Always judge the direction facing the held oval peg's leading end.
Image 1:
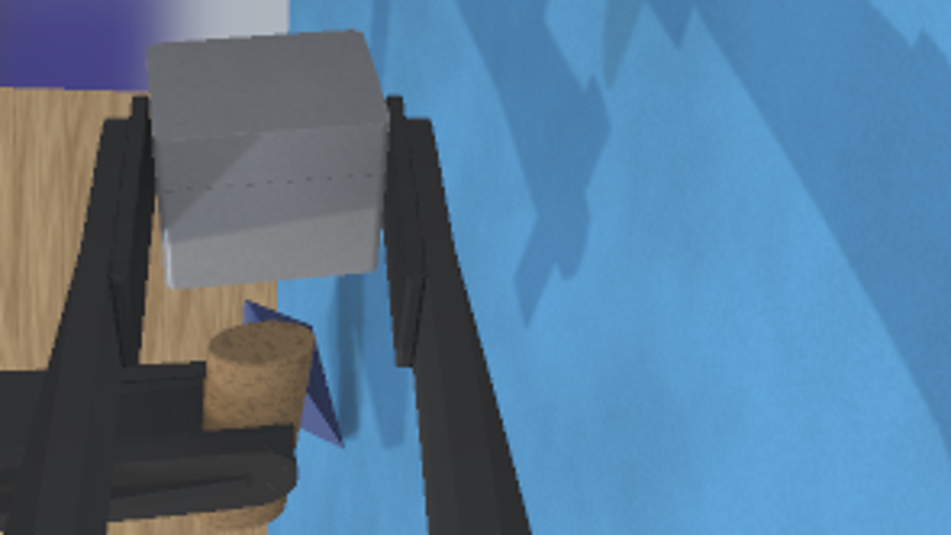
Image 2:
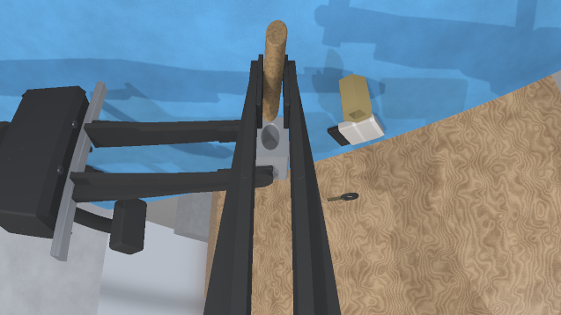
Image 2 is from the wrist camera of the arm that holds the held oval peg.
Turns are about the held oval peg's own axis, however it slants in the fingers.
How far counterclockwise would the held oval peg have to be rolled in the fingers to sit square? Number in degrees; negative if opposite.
-6.5
